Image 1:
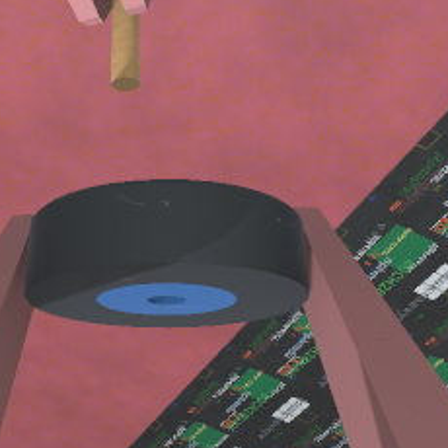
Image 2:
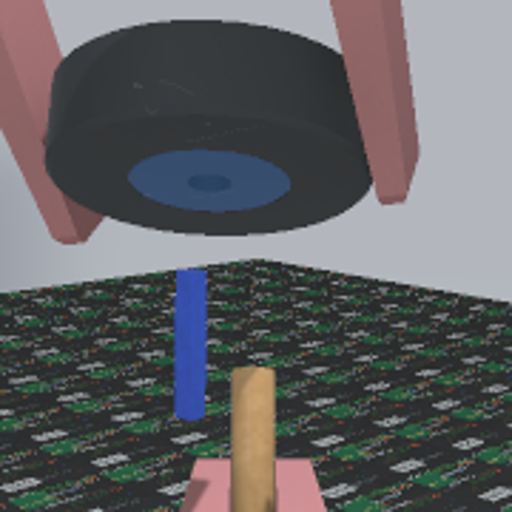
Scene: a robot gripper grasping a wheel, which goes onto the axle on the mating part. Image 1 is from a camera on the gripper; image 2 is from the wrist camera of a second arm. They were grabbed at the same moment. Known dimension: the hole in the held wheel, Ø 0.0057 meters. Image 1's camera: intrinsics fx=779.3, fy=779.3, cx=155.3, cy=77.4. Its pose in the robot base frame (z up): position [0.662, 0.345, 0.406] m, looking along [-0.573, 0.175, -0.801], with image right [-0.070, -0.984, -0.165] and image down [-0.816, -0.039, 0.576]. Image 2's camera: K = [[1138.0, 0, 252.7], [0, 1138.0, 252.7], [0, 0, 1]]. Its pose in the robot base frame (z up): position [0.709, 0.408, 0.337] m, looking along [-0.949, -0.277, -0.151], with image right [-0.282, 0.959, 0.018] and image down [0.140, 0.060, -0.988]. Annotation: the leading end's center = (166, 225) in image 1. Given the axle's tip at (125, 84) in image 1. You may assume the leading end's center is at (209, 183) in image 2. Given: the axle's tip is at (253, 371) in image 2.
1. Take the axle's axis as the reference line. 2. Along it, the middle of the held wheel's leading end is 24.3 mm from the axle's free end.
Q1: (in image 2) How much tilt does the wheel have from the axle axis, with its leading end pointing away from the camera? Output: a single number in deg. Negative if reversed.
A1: -1
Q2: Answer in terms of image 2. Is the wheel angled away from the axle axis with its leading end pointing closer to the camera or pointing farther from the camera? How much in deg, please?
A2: Closer, 1°
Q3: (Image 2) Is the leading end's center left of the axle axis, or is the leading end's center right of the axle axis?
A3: Left
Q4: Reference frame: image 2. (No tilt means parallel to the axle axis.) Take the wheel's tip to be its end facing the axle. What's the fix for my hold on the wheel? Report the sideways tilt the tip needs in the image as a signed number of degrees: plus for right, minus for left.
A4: 2°
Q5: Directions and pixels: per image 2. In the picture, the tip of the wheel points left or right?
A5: left
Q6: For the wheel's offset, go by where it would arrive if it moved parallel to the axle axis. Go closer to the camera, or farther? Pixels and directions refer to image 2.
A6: Closer.
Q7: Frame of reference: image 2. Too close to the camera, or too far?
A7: Too far.
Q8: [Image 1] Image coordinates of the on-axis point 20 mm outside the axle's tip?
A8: (125, 197)
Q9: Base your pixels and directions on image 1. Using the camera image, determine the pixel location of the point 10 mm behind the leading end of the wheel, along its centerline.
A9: (166, 292)
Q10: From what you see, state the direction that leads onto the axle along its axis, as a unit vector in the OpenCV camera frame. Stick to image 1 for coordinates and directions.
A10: [-0.02, -0.86, 0.50]
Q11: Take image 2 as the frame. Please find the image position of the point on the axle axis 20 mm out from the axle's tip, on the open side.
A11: (253, 207)
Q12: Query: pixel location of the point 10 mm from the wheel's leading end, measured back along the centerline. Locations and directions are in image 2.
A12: (212, 109)
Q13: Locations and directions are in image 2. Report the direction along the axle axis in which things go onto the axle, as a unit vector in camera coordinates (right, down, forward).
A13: [0.00, 0.95, -0.30]
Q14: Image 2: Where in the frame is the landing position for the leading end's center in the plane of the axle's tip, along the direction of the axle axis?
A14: (207, 376)
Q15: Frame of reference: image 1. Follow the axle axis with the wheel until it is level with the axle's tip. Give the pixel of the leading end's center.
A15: (162, 86)
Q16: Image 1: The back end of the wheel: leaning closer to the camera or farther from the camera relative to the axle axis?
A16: Farther
